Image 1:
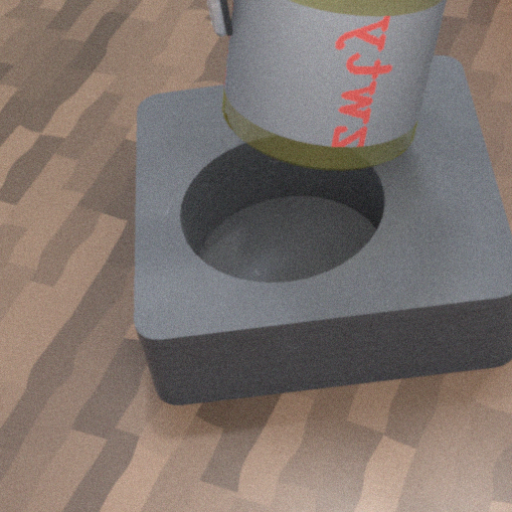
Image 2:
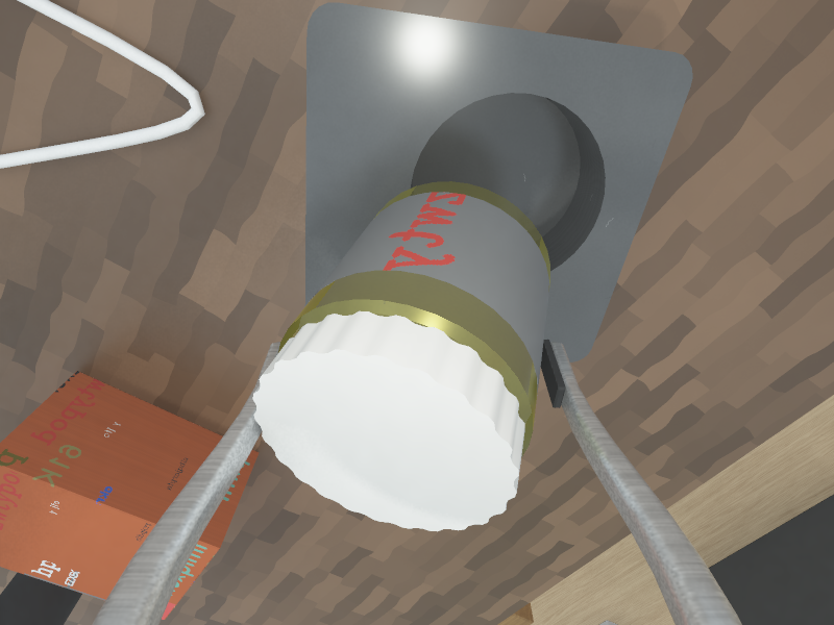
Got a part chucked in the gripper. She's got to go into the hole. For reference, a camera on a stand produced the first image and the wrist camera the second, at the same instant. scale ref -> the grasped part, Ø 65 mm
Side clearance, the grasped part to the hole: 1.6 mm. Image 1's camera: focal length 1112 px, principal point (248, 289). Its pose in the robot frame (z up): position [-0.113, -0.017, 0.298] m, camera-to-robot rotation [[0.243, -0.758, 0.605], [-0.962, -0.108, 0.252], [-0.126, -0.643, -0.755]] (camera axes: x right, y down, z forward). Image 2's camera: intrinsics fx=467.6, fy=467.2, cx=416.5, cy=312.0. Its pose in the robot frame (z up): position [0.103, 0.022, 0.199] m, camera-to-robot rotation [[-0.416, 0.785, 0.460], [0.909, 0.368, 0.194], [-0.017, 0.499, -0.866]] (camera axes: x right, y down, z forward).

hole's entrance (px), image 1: (281, 204)
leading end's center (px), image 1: (317, 120)
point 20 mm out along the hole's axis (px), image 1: (275, 160)
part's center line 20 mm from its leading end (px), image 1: (327, 67)
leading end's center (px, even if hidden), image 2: (454, 268)
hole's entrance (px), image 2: (506, 199)
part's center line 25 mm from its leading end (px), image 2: (437, 311)
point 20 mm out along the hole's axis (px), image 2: (515, 217)
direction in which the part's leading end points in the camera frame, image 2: [0.28, -0.60, 0.75]
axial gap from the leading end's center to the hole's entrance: 14.2 mm
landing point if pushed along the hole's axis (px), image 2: (452, 252)
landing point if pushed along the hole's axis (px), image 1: (321, 152)

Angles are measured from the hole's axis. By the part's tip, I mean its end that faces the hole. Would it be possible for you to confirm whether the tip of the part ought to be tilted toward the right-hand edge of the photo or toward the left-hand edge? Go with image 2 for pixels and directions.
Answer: It ought to be tilted toward the left-hand edge.

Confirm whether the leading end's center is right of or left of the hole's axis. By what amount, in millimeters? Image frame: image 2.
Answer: 23.8 mm left

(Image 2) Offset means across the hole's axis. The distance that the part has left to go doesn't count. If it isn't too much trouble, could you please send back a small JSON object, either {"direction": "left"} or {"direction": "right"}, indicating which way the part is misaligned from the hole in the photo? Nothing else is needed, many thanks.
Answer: {"direction": "left"}

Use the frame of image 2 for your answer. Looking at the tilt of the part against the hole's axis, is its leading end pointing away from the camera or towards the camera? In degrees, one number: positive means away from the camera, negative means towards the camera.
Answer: -3

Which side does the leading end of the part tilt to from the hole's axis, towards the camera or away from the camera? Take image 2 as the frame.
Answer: towards

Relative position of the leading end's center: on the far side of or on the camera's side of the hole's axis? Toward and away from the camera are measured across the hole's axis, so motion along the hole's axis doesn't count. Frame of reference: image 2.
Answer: far side

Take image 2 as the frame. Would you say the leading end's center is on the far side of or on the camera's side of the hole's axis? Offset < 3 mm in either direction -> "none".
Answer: far side
